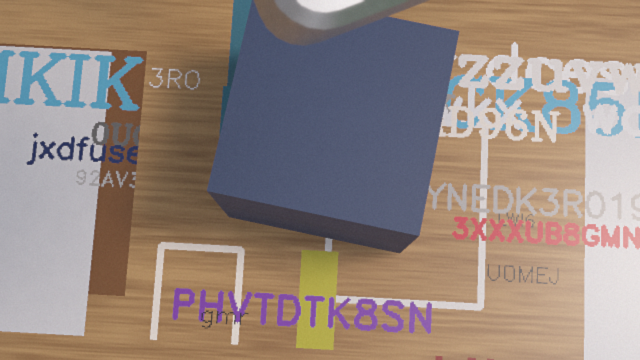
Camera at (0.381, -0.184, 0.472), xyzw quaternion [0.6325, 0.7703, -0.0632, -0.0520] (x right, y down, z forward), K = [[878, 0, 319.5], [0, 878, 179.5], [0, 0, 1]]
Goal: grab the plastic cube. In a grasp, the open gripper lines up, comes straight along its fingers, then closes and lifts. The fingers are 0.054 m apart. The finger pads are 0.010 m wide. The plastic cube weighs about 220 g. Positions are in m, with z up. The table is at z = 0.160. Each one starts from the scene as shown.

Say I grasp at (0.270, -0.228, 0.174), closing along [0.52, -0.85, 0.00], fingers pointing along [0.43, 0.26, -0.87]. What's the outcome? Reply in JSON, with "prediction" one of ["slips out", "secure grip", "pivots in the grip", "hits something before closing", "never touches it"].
{"prediction": "never touches it"}

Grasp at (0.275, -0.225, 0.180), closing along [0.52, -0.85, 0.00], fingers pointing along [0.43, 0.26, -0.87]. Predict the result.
The fingers miss it, and close on air.
